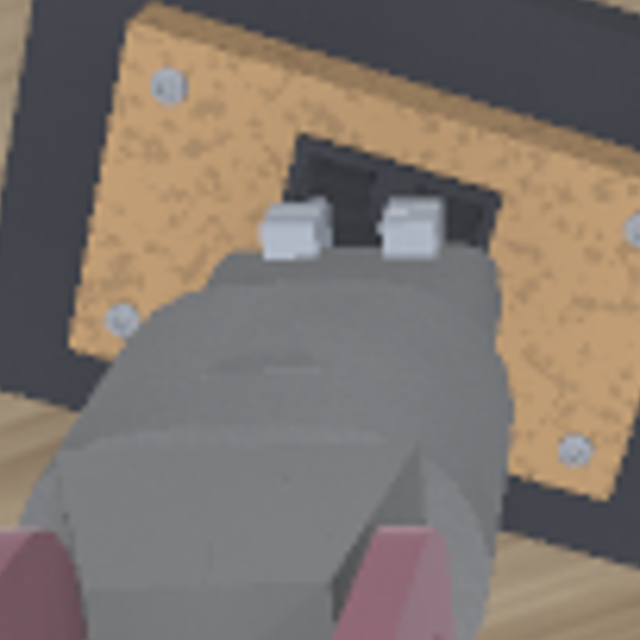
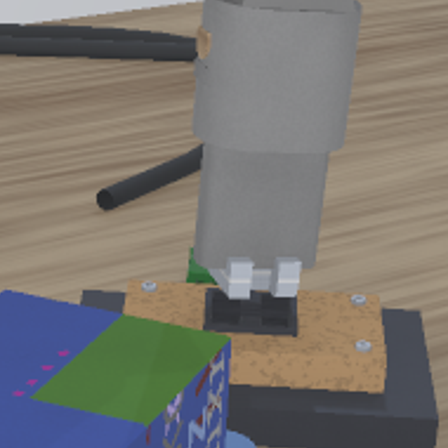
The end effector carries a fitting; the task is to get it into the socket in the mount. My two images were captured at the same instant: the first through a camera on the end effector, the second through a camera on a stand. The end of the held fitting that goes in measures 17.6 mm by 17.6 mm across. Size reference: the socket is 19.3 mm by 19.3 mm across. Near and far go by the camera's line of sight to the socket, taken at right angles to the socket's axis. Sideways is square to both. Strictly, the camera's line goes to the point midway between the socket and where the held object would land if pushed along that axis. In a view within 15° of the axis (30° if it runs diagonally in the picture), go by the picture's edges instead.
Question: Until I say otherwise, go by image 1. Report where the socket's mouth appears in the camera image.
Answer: (376, 262)
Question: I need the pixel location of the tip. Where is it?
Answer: (365, 276)
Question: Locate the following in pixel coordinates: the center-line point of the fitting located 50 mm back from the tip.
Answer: (292, 472)
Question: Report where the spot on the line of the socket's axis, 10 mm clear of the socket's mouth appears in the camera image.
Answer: (359, 295)
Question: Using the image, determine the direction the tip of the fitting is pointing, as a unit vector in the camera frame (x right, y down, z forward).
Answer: [-0.06, -0.40, 0.91]
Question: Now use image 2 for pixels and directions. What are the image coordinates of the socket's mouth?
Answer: (251, 308)
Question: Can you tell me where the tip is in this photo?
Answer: (251, 285)
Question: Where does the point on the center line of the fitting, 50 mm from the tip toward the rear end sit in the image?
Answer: (274, 81)
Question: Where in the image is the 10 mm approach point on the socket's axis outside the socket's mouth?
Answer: (253, 270)
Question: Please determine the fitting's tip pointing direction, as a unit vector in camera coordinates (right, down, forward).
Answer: [-0.12, 0.86, 0.50]
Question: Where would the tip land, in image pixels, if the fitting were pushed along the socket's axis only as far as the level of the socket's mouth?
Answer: (250, 307)
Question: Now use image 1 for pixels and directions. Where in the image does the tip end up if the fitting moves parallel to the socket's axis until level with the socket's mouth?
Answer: (375, 257)
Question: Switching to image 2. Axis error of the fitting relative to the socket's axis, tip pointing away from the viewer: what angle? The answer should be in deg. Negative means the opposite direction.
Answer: -2
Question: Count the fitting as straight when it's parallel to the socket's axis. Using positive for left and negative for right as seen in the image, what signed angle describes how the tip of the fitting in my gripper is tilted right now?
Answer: 3°
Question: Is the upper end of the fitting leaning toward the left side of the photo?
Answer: No
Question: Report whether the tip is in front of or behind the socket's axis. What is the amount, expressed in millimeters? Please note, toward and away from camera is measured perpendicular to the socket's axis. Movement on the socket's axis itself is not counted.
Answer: behind, 0.6 mm
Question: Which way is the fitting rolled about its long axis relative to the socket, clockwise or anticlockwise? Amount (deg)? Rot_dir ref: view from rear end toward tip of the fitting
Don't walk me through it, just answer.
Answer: anticlockwise, 18 deg
